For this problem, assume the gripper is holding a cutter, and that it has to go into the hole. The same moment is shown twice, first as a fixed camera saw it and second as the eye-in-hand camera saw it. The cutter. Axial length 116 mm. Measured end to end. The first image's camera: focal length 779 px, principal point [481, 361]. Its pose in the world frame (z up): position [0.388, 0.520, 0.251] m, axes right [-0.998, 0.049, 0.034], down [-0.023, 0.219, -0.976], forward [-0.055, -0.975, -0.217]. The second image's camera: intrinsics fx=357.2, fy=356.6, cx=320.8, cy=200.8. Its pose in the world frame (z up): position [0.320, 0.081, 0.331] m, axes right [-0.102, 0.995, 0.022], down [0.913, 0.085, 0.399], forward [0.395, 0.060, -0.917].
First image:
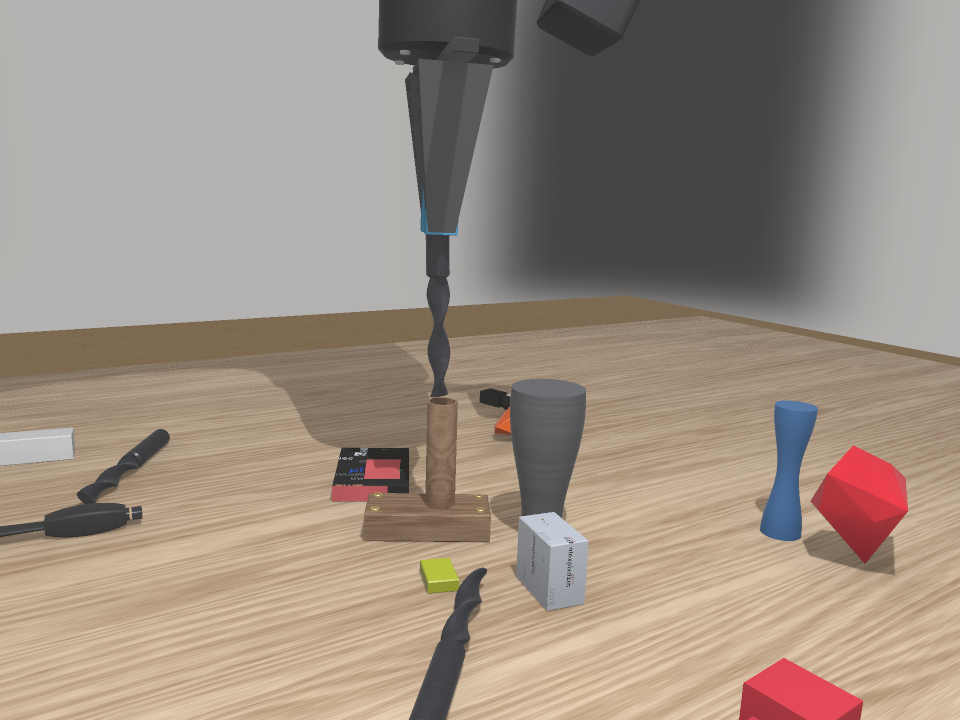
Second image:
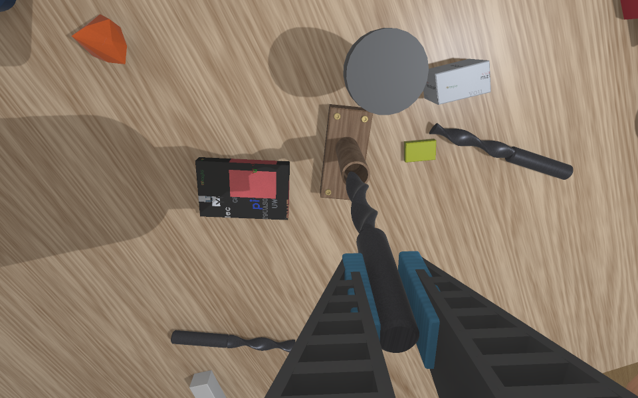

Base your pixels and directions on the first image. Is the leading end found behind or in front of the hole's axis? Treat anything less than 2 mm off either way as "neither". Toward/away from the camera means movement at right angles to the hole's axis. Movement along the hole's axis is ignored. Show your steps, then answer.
The first image: leading end at [439, 395], hole at [442, 401]
The second image: leading end at [355, 180], hole at [356, 175]
Let g be the gap along the axis, d the offset away from the first image's camera, and s the offset to the right in the first image
s ≈ -1.8 mm
In the first image it looks 3.3 mm out along the axis: 0.96 g + 0.27 d = 3.3
In the second image it looks -1.2 mm across the axis (right is positive): -0.9 d + 0.43 s = -1.2
Solving: g = 3.3 mm, d = 0.5 mm
So: neither

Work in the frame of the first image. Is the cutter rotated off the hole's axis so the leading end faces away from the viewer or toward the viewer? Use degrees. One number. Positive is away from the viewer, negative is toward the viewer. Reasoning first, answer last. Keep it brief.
If it were straight, the cutter would be seen about 75° from end-on
It's seen about 75° from end-on
Its back end leans 75 - 75 = 0°
So: 0

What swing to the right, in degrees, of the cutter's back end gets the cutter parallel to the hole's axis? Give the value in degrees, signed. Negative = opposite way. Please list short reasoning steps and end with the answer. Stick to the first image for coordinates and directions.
Leading end at [439, 395]
50 mm back along its center line: [438, 303]
If it were straight, that would be at [441, 303]
The difference has a component of 3.1 px to the left
At about 1.9 px/mm, that's 3.1 / 1.9 = 1.6 mm
Its back end leans asin(1.6 / 50) = 2° that way, so its leading end points to the right
So: 2

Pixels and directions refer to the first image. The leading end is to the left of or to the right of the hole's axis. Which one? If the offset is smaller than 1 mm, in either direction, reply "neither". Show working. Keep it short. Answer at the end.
Leading end at [439, 395], hole at [442, 401]
Gap along the axis ≈ 3.3 mm
Pushed straight in, it lands at [439, 401]
Its miss has a component of 3.4 px to the left
Scale that way ≈ 1.85 px/mm
Offset = 3.4 / 1.85 = 1.8 mm
So: left
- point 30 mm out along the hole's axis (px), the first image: [443, 347]
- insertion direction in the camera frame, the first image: [-0.03, 0.98, 0.22]
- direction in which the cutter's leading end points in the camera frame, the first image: [0.00, 0.98, 0.21]
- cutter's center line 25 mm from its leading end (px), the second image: [360, 198]
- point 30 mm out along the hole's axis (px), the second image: [362, 195]
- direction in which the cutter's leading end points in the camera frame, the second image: [-0.01, -0.43, 0.90]
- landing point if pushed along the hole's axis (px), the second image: [354, 178]

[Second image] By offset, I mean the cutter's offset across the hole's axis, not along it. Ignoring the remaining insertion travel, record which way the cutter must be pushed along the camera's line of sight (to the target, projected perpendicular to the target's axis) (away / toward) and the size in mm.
Toward, 1.5 mm

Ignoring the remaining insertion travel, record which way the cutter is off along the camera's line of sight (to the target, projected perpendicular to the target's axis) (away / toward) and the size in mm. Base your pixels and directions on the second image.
Away, 1.5 mm

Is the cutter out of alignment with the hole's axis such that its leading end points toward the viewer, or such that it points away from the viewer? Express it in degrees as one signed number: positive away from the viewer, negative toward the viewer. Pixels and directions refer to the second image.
-2
